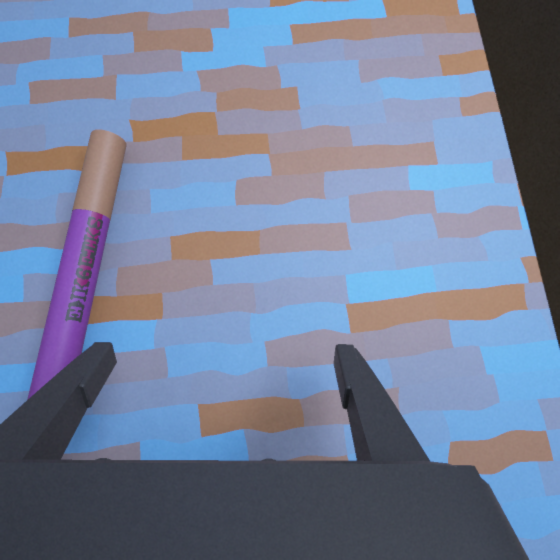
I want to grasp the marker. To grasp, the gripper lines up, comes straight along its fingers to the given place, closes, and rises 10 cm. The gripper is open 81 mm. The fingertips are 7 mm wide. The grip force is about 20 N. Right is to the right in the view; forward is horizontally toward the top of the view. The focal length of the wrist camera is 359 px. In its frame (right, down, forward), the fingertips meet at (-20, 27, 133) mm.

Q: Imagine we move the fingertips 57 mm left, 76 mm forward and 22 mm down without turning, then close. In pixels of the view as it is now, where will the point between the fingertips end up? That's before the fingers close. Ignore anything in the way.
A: (115, 189)

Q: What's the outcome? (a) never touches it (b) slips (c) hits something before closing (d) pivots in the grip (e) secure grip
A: e
